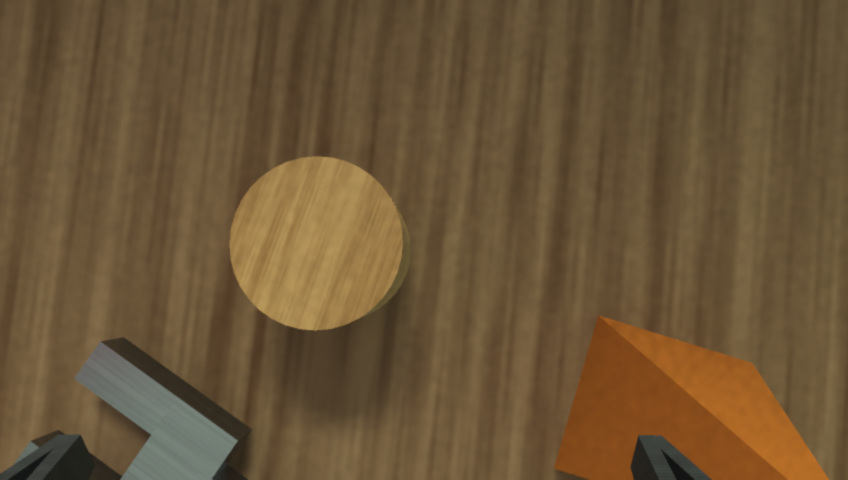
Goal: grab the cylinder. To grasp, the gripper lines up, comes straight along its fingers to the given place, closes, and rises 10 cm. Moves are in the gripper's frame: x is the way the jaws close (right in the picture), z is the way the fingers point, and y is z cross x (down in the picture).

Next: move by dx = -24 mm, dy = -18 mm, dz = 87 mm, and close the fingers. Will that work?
No

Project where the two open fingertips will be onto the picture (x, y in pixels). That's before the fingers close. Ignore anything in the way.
(144, 138) and (458, 134)
